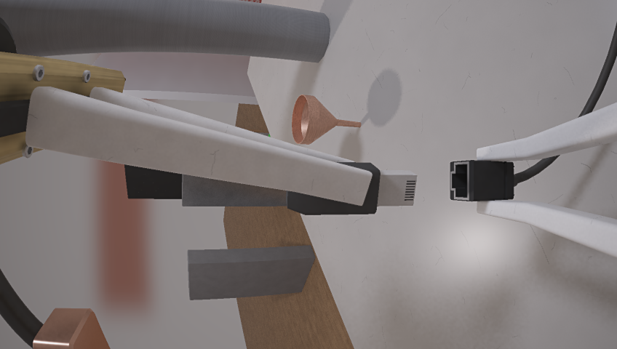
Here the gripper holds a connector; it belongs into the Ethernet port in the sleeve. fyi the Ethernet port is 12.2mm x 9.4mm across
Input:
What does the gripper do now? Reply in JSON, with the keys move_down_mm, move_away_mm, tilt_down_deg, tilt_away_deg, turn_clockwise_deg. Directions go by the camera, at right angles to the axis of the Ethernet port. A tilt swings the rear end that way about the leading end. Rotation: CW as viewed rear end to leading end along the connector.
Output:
{"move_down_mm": -2.4, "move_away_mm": -10.0, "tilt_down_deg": 0, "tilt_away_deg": -7, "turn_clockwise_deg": -16}
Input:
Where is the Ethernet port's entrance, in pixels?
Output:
(461, 180)
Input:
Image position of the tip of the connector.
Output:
(412, 187)
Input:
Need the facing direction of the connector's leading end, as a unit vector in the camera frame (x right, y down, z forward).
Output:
[0.99, 0.01, 0.13]
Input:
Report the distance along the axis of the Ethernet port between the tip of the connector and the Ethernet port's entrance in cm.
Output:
1.57 cm
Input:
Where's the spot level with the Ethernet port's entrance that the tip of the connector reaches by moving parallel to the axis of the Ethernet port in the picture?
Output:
(445, 187)
